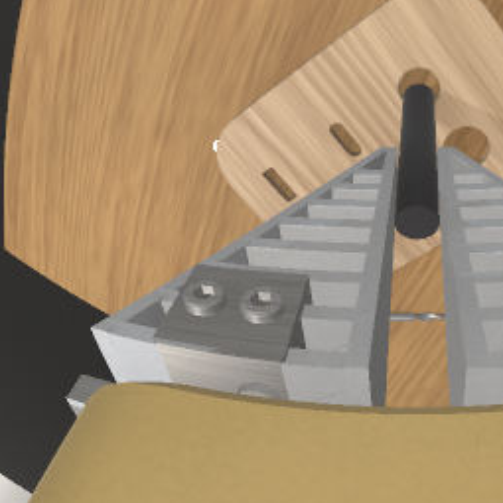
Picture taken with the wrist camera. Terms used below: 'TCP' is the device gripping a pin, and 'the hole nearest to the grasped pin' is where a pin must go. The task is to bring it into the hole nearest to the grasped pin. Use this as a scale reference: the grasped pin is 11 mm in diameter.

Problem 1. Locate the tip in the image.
(418, 97)

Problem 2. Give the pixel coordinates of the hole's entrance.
(419, 88)

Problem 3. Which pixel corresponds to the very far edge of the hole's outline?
(419, 107)

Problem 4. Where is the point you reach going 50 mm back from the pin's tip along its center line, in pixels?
(417, 182)

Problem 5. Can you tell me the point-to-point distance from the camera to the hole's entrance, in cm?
18.1 cm

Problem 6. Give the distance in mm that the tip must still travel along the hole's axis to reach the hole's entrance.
1 mm

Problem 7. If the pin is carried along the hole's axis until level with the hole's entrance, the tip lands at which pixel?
(418, 96)

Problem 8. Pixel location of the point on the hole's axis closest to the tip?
(419, 89)

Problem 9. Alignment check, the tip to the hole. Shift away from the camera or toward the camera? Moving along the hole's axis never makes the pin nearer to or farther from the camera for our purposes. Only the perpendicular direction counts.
Toward

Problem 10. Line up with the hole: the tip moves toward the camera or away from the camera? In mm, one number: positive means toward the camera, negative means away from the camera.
3

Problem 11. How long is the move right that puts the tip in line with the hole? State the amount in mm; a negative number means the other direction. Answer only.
0

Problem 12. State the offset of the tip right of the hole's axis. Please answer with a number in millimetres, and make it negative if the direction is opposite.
0

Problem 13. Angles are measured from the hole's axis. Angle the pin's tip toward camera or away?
away

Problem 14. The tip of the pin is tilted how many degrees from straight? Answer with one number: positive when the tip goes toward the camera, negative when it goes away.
+8.7°

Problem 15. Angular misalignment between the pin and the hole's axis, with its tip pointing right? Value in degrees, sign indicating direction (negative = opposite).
0.6

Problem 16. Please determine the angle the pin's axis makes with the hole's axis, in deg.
8.7°
